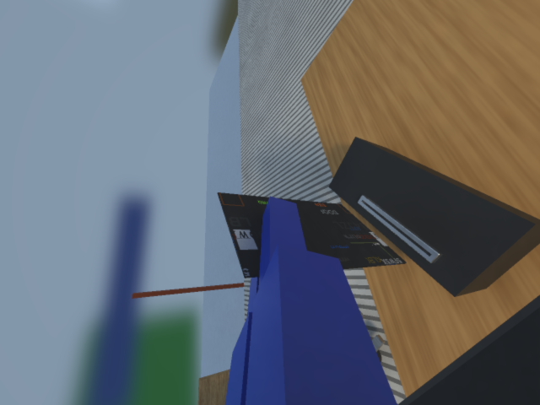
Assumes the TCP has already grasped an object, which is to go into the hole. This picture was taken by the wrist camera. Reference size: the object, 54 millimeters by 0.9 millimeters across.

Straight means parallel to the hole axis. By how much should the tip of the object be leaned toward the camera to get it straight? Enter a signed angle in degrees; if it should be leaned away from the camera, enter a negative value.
-2°
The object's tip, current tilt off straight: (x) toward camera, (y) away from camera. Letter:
x
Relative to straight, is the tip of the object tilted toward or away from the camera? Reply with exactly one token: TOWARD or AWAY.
TOWARD
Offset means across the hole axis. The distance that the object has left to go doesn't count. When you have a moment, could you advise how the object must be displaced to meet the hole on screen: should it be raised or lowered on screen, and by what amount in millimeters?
Raised, 4.1 mm
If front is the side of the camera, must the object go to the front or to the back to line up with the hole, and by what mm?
To the front, 1.1 mm.
